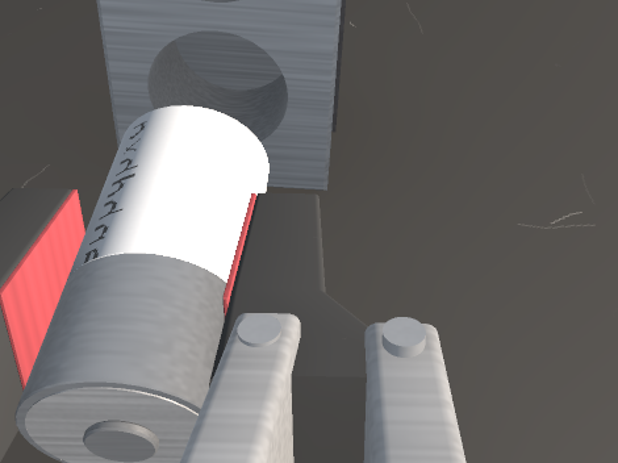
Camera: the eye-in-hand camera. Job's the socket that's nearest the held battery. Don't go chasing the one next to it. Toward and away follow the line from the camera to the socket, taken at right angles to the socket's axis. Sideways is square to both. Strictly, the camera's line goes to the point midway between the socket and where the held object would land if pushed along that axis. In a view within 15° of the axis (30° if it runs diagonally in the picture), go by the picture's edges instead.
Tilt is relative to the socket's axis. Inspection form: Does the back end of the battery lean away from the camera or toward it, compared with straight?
The back end leans 6° away from the camera.
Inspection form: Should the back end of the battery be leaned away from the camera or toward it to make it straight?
The back end should be leaned 6° toward the camera.
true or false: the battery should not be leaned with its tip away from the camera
false
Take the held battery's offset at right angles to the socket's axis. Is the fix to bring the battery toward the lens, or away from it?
Toward the lens, 2.6 mm.
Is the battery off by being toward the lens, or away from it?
Away from the lens, 2.6 mm.
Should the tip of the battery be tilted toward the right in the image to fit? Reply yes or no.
yes
